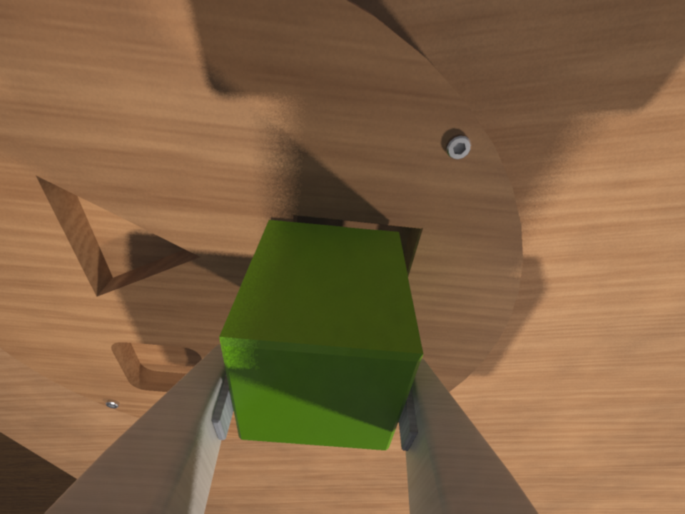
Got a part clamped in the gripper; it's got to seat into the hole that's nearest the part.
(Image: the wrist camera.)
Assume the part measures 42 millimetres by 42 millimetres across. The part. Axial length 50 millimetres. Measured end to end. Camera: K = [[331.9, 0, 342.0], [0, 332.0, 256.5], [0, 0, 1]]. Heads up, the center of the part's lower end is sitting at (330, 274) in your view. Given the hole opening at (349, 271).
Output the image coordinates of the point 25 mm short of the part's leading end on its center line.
(324, 326)
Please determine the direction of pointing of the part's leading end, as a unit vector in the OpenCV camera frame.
[0.03, -0.59, 0.81]
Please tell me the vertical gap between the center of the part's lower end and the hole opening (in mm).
2.3 mm
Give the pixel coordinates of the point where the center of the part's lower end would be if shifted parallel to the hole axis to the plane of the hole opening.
(330, 270)
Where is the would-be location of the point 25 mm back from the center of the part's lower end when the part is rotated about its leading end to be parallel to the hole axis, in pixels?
(325, 328)
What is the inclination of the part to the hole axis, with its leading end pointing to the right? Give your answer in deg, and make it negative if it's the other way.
0
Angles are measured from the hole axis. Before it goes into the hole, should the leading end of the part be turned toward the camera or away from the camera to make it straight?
toward
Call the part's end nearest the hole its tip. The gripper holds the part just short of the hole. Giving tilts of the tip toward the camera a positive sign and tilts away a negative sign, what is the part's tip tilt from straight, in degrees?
-2°
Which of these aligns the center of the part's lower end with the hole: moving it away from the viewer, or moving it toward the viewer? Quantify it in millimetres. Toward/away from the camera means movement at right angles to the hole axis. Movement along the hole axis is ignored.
Away, 0.2 mm
